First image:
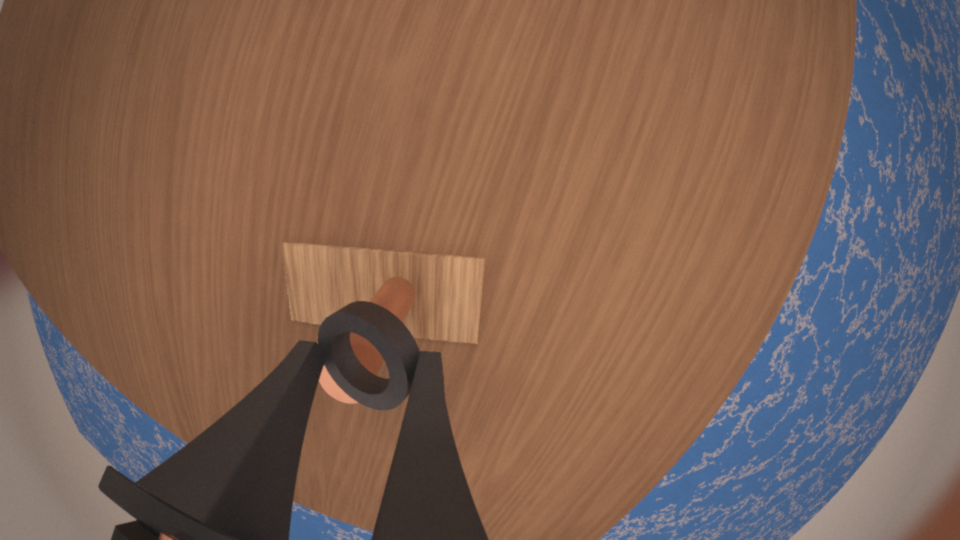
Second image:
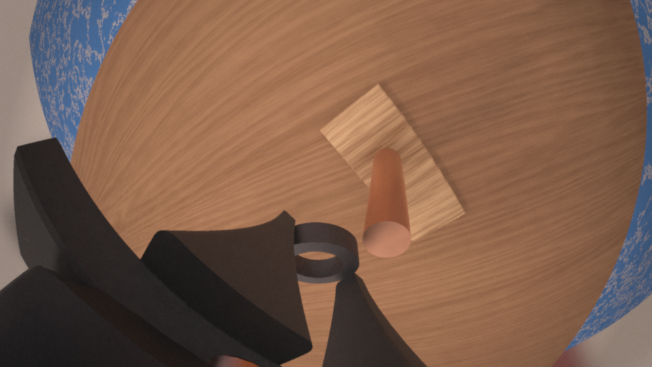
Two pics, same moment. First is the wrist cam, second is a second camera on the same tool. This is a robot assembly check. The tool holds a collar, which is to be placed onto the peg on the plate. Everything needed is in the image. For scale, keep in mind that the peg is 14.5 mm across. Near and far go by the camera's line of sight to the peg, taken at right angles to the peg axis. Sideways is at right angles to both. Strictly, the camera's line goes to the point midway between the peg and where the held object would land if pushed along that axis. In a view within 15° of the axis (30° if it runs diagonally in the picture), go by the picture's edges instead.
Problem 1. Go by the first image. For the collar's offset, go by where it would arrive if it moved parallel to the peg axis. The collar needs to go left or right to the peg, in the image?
Left

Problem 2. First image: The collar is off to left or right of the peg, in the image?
Right

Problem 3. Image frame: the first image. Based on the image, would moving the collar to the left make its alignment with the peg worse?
No

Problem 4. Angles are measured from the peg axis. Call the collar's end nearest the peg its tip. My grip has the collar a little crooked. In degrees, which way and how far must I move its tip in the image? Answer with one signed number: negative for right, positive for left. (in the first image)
15°

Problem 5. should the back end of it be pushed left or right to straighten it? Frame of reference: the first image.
right

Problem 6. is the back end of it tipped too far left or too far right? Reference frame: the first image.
left

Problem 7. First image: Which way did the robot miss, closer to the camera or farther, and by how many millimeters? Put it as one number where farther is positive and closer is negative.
-19.4 mm
